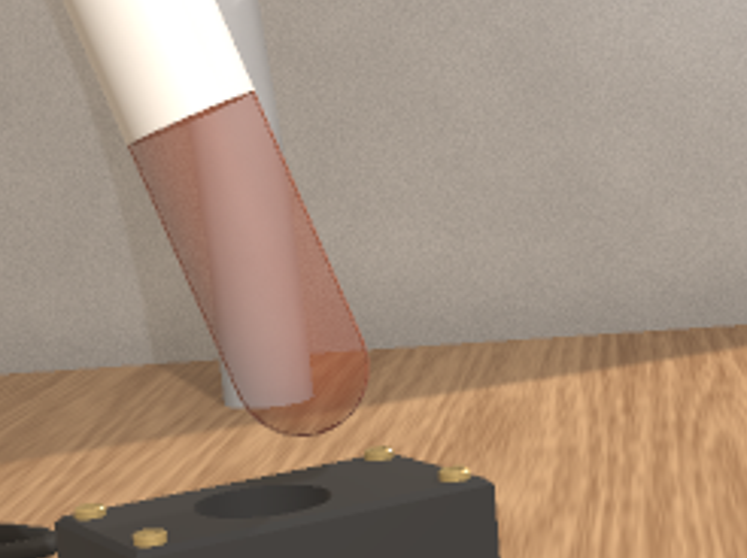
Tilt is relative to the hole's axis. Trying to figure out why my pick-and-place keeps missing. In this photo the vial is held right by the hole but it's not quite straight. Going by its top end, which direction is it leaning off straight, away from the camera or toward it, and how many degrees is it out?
Away from the camera, 3°
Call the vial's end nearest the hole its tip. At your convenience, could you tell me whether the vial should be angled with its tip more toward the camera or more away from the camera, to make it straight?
Away
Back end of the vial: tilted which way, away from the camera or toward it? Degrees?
Away from the camera, 3°
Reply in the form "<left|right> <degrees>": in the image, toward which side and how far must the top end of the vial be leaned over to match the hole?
right 18
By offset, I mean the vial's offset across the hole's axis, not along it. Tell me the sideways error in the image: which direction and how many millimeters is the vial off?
Right, 14.0 mm
